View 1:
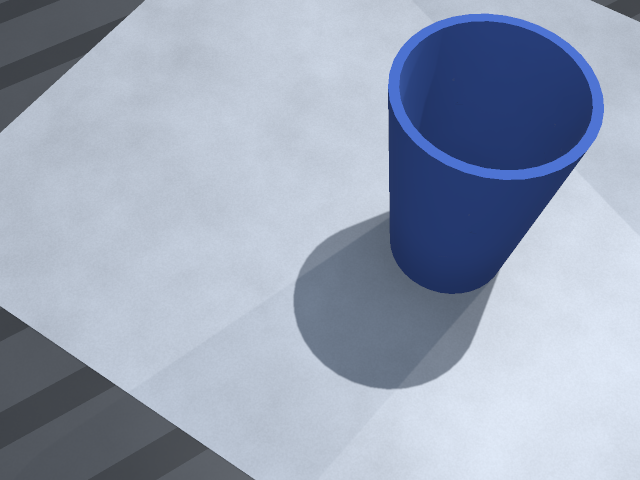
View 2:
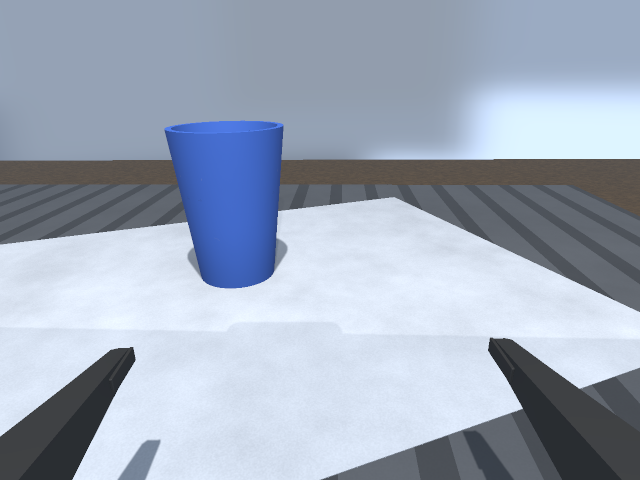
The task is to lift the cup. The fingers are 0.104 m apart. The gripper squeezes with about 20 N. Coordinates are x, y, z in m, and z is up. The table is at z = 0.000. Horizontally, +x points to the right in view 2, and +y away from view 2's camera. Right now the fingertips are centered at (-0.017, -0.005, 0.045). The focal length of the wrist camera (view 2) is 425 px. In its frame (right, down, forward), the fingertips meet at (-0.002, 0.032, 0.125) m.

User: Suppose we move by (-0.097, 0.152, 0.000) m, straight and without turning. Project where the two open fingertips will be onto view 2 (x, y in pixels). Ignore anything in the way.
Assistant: (78, 207) and (245, 204)

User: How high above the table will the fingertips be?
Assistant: 0.045 m

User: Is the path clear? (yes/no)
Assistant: no
